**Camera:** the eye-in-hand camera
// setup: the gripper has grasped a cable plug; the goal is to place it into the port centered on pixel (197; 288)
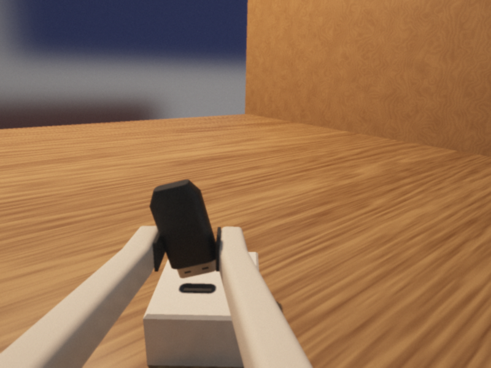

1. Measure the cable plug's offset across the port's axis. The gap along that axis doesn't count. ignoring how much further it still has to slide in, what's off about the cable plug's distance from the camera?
it's too close
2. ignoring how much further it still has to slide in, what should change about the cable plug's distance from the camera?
make it farther
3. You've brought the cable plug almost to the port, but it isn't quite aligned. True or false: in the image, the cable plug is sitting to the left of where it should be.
False
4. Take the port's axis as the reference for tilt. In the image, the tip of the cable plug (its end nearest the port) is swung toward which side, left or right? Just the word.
right
